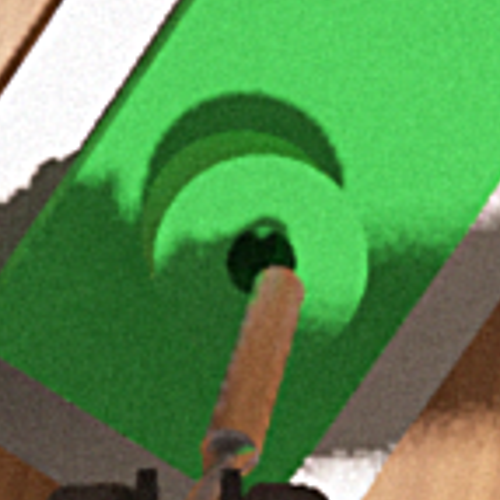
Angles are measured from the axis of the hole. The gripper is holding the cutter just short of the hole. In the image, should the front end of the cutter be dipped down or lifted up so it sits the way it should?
down

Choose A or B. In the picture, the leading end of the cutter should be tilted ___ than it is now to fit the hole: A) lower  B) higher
A

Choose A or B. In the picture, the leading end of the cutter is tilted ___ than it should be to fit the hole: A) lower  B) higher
B

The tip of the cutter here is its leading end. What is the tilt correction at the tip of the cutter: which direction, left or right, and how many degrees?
Left, 16°

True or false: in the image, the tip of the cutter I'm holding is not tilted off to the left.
True

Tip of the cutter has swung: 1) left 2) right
2
